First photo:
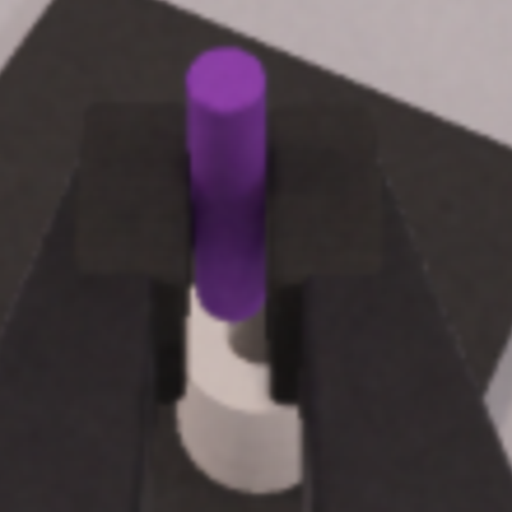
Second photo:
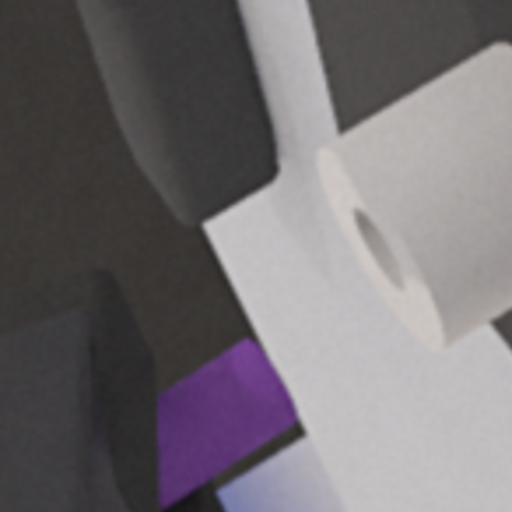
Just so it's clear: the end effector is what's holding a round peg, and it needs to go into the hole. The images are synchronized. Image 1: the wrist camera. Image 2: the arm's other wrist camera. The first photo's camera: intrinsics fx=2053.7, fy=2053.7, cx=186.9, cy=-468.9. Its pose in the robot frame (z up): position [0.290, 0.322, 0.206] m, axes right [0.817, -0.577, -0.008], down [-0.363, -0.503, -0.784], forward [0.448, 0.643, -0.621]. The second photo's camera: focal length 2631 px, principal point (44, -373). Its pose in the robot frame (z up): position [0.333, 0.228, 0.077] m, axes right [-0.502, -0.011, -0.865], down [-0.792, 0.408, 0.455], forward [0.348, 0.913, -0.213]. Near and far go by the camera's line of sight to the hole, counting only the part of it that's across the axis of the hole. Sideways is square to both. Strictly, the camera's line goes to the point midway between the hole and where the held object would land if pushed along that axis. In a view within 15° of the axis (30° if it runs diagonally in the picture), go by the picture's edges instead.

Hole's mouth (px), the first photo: (259, 332)
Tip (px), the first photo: (230, 291)
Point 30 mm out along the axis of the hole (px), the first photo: (265, 123)
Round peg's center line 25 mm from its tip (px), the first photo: (226, 113)
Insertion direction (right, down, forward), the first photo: [0.01, 0.78, 0.62]
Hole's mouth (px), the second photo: (378, 249)
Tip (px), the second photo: (274, 378)
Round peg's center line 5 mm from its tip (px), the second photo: (207, 421)
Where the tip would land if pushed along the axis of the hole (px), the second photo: (409, 295)
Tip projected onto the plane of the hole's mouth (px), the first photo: (230, 357)

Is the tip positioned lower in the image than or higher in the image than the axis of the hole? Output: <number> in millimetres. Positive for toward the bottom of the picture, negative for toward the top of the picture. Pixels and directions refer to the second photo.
+3.4

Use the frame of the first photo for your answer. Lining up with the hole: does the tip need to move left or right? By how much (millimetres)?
Right, 2.5 mm
